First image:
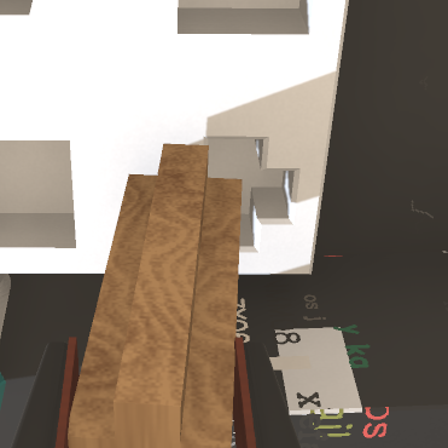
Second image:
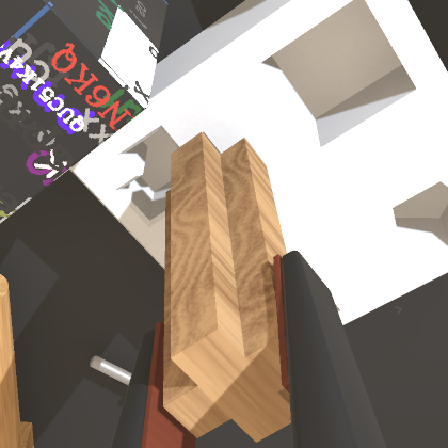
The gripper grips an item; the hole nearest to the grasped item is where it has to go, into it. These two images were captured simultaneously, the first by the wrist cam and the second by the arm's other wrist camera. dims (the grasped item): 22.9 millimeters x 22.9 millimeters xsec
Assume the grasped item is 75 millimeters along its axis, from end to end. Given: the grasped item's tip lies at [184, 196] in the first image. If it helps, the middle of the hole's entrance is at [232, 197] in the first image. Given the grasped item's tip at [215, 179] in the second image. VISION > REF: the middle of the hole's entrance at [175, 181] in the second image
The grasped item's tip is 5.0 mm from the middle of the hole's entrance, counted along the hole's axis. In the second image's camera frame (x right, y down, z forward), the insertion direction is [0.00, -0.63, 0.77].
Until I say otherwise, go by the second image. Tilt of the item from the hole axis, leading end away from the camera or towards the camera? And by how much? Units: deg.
Away, 4.5°
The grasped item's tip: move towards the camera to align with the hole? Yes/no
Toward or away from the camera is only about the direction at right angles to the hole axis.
No
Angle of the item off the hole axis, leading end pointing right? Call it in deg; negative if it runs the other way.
-3.3
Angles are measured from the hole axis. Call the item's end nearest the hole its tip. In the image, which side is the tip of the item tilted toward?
Left
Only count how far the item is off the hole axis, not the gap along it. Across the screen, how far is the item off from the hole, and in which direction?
10 mm to the right
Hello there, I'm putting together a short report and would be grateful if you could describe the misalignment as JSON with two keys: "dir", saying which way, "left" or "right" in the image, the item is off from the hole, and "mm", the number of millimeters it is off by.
{"dir": "right", "mm": 10}
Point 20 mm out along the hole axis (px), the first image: [239, 247]
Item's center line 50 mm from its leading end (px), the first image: [163, 350]
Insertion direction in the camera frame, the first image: [0.00, -0.63, 0.78]
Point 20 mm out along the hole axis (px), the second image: [169, 226]
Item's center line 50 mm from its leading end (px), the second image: [228, 298]
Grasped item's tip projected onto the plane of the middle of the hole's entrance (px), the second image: [216, 168]
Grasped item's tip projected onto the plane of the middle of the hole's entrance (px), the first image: [184, 184]
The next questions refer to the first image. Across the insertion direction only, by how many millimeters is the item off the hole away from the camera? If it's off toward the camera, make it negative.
-4 mm
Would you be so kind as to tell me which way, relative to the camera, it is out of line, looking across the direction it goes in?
Toward the camera
